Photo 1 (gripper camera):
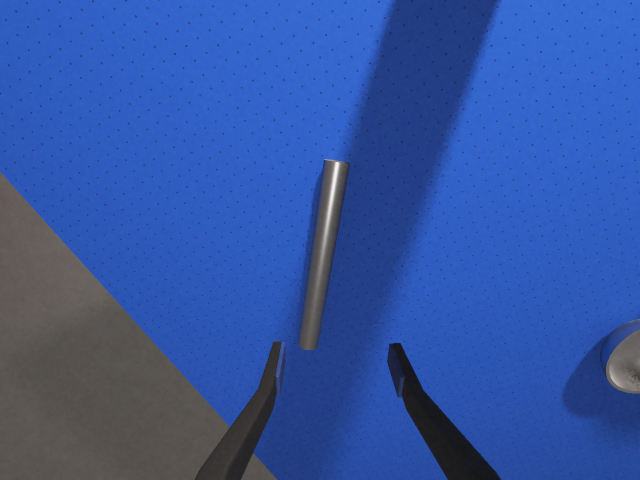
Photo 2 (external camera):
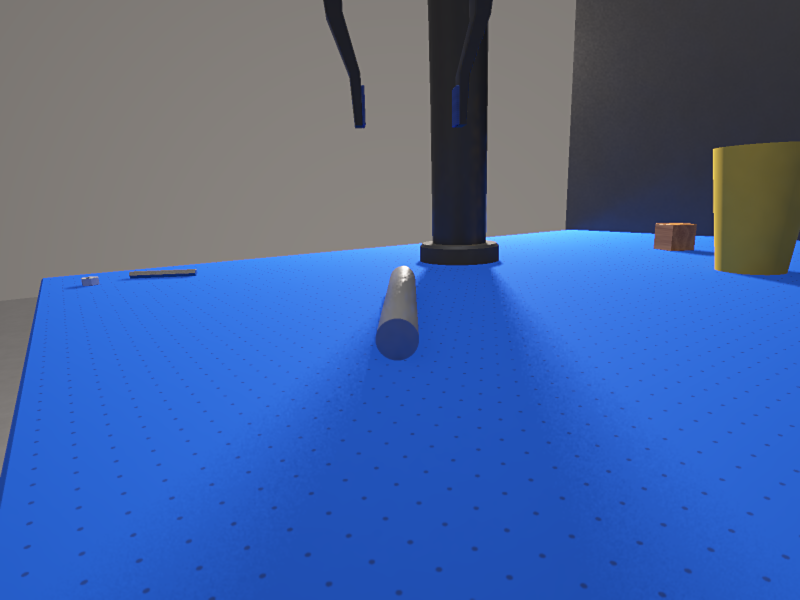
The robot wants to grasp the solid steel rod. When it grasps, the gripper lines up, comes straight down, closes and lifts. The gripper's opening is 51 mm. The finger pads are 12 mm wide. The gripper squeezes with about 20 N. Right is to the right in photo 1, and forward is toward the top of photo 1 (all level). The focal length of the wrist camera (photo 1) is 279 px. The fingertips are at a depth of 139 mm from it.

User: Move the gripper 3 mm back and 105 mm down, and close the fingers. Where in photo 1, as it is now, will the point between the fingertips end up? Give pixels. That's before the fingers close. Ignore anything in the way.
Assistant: (329, 266)

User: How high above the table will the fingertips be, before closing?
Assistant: 7 mm

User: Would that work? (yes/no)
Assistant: yes

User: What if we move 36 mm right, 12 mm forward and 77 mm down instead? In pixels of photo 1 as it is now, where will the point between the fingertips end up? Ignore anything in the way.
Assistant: (379, 263)
